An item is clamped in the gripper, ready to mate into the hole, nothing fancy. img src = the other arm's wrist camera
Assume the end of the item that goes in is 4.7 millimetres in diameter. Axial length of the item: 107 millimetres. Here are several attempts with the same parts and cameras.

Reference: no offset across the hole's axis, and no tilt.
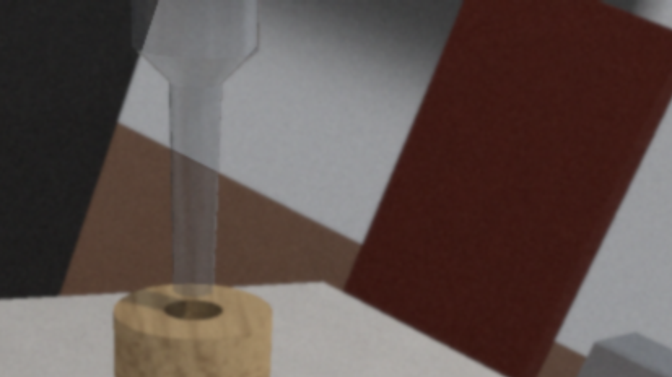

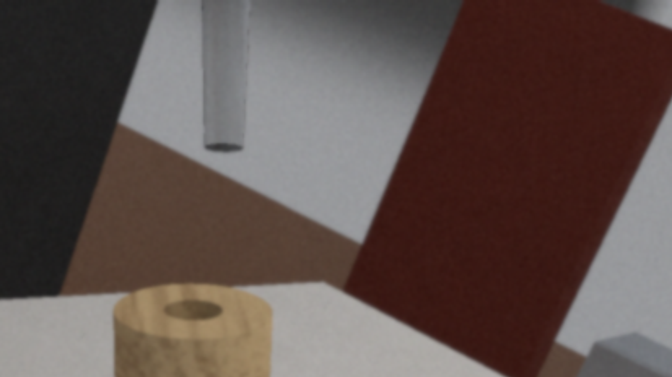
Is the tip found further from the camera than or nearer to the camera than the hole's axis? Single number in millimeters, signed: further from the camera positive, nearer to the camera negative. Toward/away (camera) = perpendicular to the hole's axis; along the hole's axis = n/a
6.2

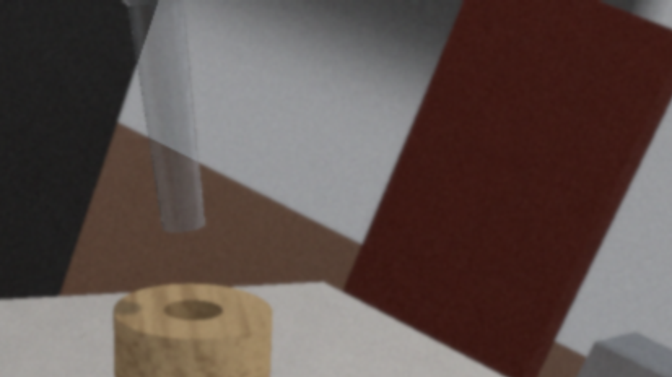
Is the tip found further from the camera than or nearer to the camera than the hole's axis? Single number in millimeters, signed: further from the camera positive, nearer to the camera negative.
-3.5

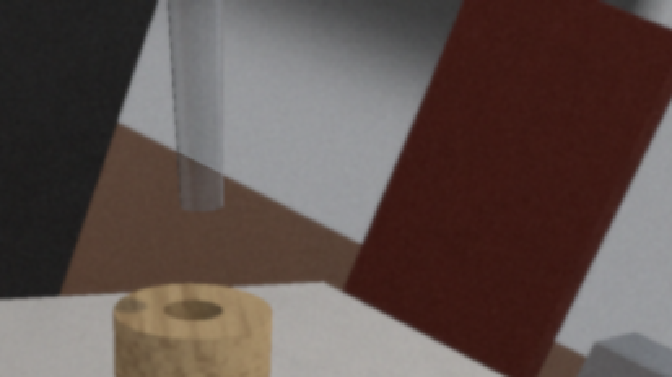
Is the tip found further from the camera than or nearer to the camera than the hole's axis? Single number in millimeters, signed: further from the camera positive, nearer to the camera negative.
-3.7

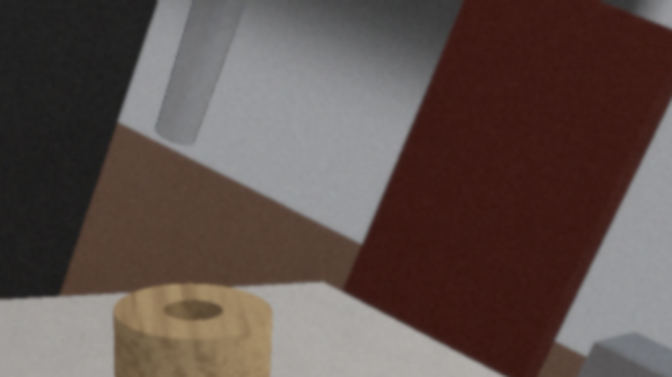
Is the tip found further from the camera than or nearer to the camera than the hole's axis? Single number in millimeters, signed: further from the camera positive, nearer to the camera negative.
1.4

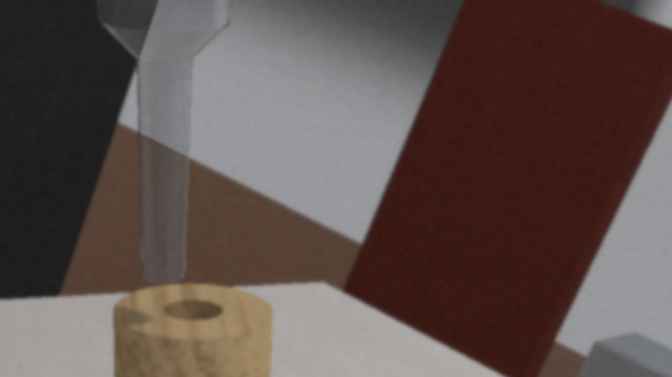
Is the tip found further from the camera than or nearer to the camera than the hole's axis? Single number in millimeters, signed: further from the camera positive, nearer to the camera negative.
-4.4

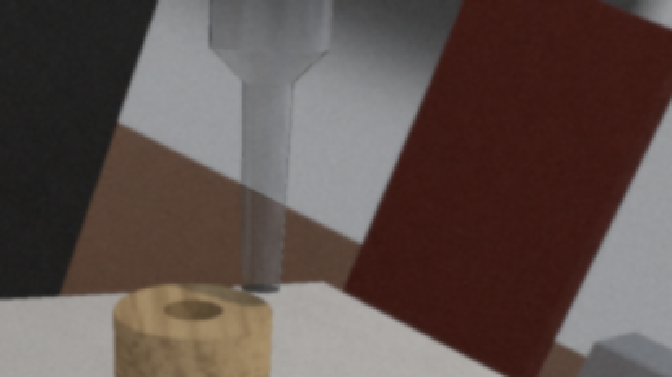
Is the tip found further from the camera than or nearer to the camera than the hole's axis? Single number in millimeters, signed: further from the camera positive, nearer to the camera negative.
2.8

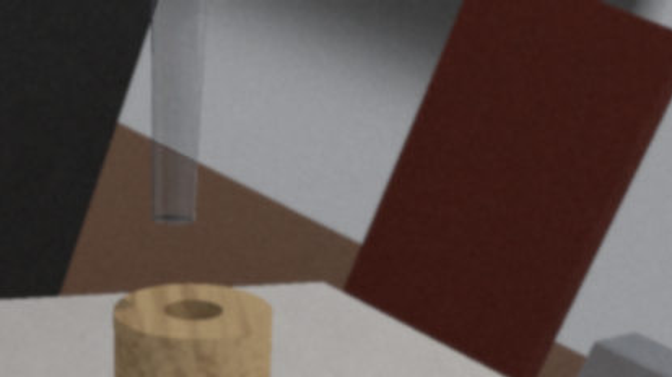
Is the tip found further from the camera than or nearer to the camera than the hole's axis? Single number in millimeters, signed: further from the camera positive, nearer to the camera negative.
-2.6
